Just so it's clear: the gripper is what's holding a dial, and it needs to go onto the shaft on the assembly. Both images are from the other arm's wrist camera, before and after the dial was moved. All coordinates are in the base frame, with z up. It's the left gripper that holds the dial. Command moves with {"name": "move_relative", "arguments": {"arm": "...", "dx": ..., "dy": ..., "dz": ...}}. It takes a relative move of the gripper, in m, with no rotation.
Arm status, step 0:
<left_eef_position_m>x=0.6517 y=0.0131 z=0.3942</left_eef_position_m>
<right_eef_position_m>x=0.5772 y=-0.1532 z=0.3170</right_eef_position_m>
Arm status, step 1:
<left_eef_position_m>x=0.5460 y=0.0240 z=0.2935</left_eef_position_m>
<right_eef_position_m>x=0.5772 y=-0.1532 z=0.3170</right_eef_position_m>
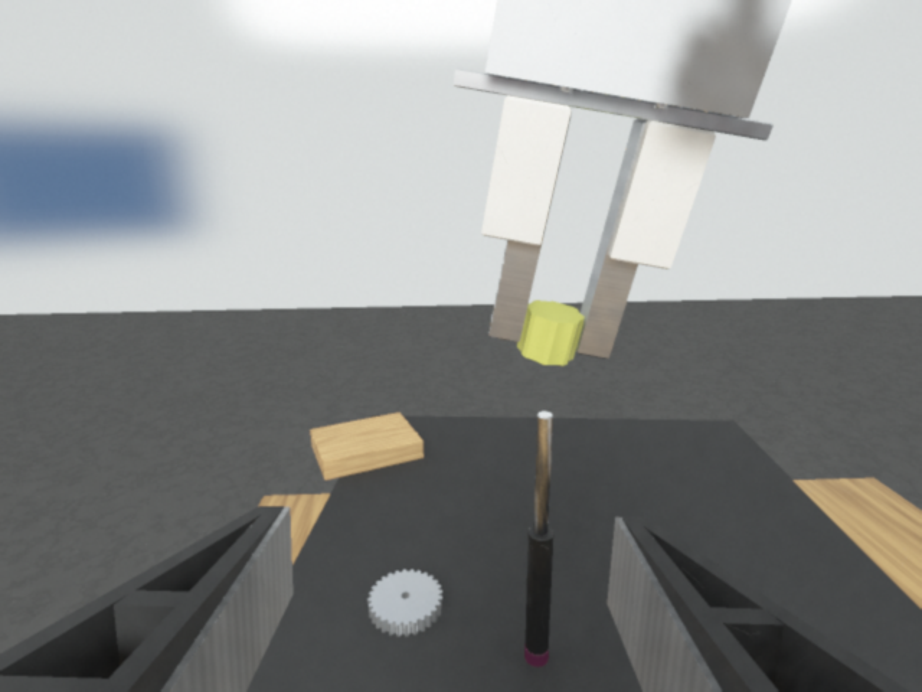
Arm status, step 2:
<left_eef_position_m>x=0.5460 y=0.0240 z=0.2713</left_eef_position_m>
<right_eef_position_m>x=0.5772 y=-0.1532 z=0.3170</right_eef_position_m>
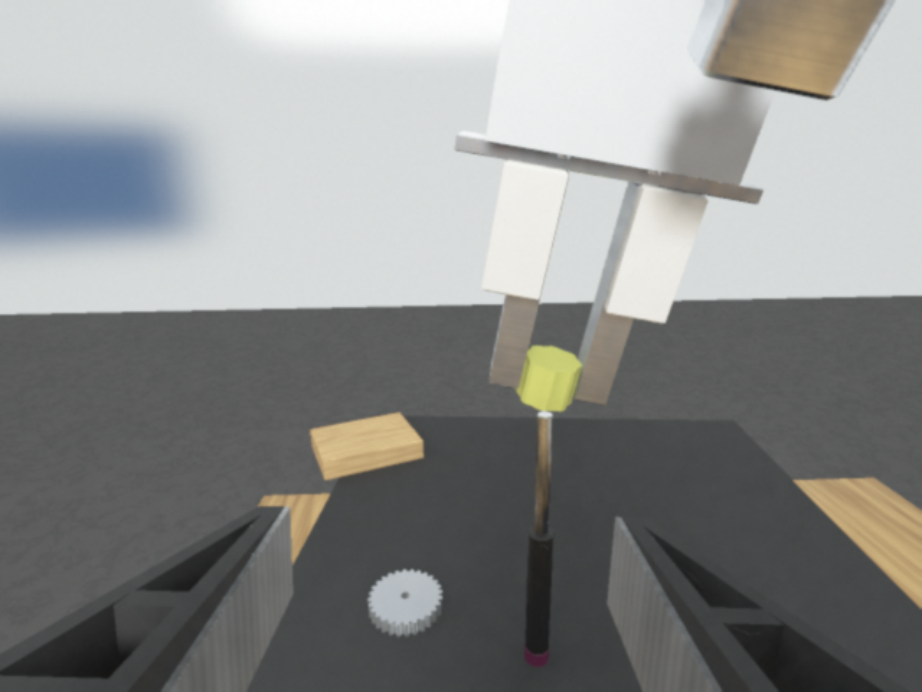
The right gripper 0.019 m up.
{"name": "move_relative", "arguments": {"arm": "right", "dx": 0.0000, "dy": 0.0000, "dz": 0.0190}}
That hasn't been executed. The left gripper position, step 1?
x=0.5460 y=0.0240 z=0.2935
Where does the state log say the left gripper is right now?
x=0.5460 y=0.0240 z=0.2713
